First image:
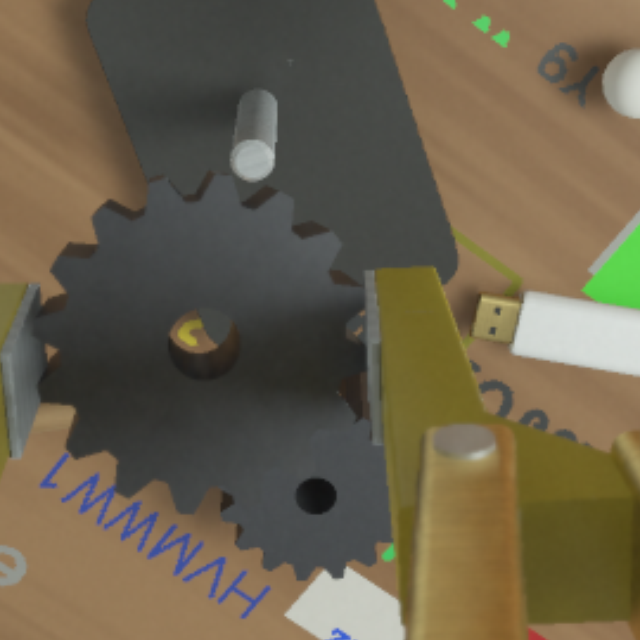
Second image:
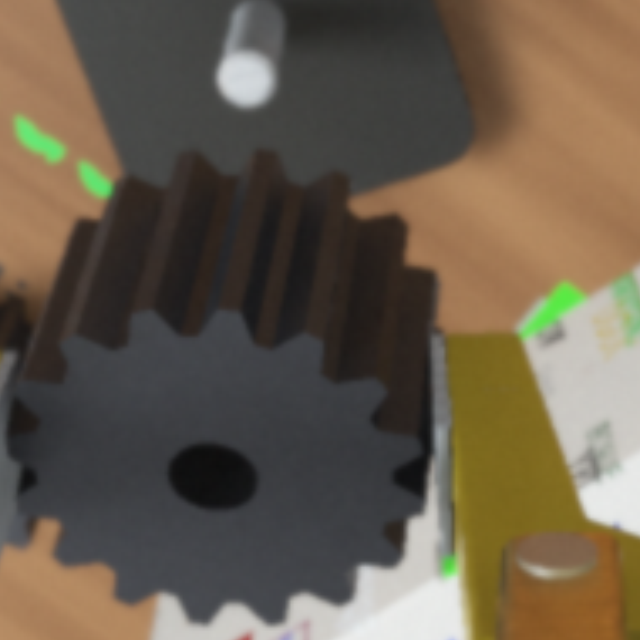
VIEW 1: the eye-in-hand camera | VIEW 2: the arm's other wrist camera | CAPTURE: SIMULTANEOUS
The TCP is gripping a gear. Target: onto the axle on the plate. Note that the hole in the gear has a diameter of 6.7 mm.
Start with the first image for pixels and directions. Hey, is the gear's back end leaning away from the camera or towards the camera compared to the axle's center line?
towards
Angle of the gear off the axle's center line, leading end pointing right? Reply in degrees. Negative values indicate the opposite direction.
-3
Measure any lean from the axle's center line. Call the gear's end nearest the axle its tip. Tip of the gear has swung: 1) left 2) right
1
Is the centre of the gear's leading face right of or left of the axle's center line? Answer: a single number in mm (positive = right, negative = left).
-3.7
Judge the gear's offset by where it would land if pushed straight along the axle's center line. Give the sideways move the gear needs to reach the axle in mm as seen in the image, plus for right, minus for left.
+3.7 mm
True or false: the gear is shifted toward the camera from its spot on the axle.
True
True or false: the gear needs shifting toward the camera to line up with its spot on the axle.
False
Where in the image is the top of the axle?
(252, 162)
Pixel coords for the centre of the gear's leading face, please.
(199, 320)
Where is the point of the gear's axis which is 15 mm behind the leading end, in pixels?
(203, 338)
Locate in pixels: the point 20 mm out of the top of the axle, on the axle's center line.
(246, 210)
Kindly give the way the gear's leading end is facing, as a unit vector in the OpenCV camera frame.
[-0.11, -0.01, 0.99]
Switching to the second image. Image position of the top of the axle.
(247, 81)
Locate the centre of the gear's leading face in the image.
(250, 308)
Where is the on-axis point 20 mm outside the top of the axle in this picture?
(236, 133)
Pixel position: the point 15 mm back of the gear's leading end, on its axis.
(222, 434)
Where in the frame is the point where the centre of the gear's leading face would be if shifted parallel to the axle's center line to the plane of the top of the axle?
(279, 104)
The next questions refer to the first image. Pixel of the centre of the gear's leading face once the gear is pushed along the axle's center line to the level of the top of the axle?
(227, 143)
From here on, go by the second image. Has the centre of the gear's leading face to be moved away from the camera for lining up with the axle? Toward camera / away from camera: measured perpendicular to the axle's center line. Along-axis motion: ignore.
no
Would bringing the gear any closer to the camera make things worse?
No
